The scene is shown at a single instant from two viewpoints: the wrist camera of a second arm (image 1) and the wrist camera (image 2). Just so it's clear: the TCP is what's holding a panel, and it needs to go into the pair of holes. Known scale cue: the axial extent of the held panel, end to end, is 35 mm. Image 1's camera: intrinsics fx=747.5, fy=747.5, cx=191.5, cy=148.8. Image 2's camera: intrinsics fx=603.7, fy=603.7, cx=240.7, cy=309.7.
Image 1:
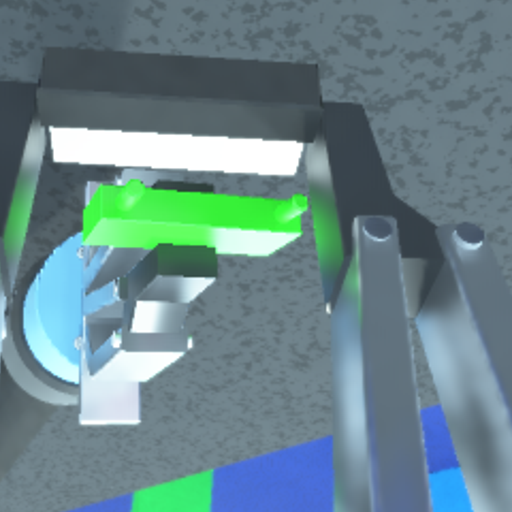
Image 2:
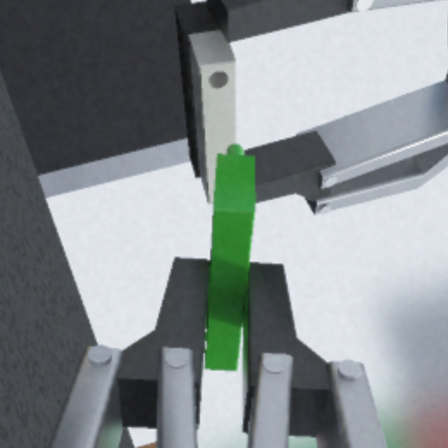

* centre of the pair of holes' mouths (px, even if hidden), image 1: x=175, y=152
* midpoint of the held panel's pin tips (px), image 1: x=221, y=194
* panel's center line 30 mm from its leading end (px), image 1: x=182, y=229
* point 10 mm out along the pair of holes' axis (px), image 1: x=173, y=179
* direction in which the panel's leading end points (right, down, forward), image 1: [0.32, -0.37, -0.87]
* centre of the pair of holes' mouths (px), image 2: x=220, y=142
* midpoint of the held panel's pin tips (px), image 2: x=230, y=216
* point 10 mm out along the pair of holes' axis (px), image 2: x=228, y=168
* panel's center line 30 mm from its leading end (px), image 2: x=227, y=287
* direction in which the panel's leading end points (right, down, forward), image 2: [0.01, -0.70, 0.71]
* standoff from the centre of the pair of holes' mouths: 17 mm
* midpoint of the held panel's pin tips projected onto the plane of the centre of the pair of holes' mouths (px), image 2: x=216, y=172
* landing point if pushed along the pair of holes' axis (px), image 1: x=229, y=150

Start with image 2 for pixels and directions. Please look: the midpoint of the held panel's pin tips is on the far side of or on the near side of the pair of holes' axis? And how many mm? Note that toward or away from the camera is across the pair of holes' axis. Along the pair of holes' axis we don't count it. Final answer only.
far side, 11 mm

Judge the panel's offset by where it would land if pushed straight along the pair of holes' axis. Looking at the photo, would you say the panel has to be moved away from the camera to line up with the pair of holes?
No

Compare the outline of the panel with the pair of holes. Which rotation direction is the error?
Clockwise

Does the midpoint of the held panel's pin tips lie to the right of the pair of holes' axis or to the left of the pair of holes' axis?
left

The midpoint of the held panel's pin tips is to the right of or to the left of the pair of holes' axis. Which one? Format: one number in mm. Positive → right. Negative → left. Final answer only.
-4

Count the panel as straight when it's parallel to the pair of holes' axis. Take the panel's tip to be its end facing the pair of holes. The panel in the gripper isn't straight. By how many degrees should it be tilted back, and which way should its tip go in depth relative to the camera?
18.0°, tip toward the camera

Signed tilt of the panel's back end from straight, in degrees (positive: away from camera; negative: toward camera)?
-18.0°

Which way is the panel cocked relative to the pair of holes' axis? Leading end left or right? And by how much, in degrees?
right, 11.1°

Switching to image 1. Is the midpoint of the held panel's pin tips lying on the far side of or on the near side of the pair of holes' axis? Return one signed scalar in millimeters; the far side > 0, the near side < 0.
3

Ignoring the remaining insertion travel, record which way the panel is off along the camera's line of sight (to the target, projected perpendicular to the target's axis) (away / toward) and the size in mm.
Away, 3 mm
